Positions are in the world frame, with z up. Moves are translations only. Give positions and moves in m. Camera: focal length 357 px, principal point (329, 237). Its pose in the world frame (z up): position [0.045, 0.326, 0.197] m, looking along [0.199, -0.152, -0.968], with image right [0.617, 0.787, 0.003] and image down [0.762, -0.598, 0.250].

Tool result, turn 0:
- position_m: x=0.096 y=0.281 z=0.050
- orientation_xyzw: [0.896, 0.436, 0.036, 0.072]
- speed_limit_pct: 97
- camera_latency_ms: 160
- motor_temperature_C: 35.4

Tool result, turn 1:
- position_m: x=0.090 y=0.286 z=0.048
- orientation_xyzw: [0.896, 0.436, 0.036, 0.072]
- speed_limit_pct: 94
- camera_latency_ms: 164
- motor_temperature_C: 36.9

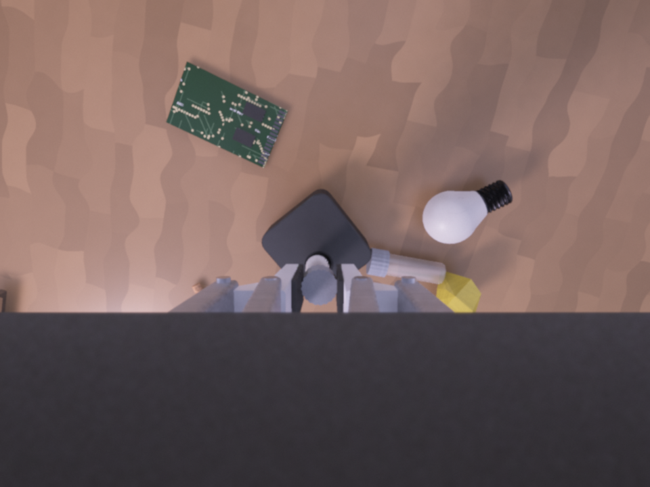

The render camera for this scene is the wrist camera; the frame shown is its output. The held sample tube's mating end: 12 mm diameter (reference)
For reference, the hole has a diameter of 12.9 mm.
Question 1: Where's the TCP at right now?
x=0.090 y=0.286 z=0.048

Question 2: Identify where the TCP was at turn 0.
x=0.096 y=0.281 z=0.050

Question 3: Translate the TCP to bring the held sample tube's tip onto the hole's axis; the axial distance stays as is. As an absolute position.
x=0.090 y=0.287 z=0.048
